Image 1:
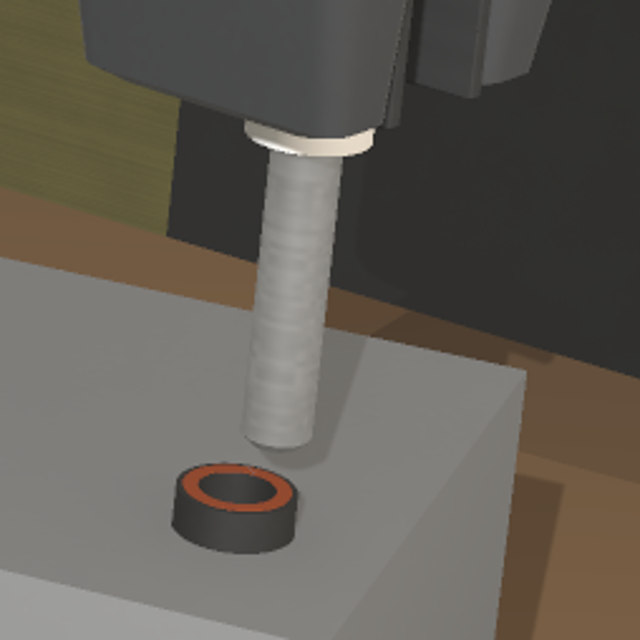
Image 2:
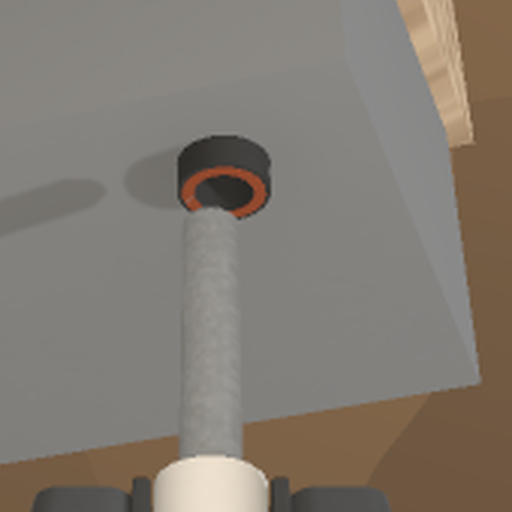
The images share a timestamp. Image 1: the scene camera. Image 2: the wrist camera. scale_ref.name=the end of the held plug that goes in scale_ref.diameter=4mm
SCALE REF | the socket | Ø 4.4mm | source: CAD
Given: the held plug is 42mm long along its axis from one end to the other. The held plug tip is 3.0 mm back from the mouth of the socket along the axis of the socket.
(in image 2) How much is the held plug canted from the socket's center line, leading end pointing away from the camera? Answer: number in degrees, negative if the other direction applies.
0
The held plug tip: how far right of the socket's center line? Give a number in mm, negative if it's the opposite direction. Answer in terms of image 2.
-1.0
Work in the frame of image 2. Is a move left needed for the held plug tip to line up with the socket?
no
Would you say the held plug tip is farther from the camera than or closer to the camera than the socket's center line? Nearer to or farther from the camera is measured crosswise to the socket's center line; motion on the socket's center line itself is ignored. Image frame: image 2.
closer
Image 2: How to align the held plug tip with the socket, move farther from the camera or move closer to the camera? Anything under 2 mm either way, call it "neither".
neither
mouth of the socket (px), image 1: [237, 488]
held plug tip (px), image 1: [275, 442]
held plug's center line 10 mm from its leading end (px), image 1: [293, 273]
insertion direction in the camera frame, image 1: [-0.10, 0.98, 0.19]
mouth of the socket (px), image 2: [223, 193]
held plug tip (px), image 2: [210, 217]
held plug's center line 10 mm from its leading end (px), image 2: [210, 357]
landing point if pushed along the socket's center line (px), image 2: [210, 180]
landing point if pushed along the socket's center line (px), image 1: [269, 492]
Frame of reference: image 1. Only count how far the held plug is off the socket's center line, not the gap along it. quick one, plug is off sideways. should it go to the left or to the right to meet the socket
to the left
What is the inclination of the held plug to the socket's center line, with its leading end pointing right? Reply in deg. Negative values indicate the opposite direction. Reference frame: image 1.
0
